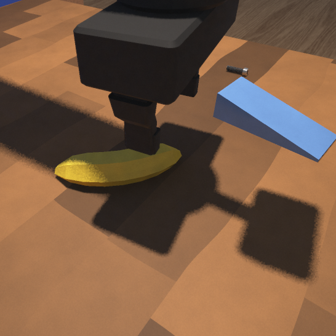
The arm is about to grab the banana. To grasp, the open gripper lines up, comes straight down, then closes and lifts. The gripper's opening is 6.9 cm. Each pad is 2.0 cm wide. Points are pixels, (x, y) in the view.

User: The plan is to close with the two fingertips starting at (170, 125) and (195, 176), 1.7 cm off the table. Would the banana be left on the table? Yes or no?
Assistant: Yes
